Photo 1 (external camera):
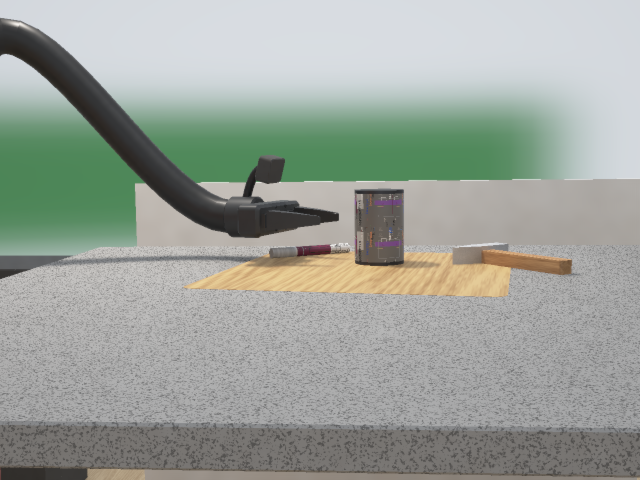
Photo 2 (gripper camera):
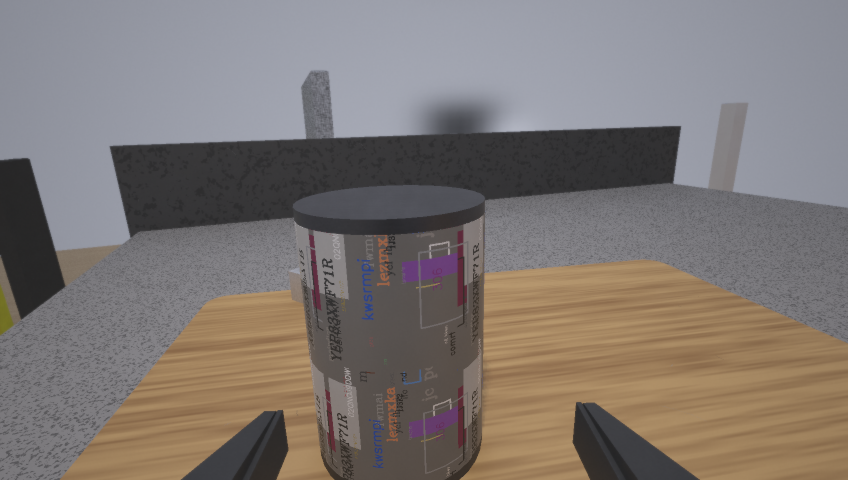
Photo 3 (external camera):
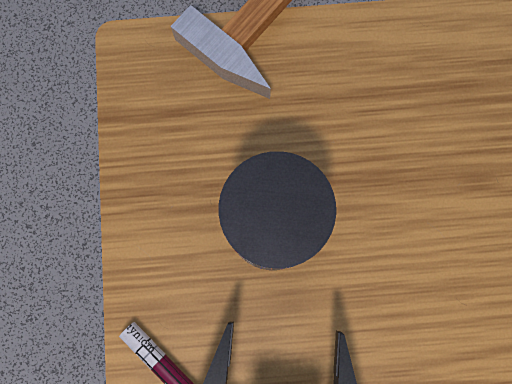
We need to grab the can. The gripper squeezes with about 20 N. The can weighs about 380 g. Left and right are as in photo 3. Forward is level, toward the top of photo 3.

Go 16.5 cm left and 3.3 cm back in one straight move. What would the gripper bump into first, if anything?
Nothing
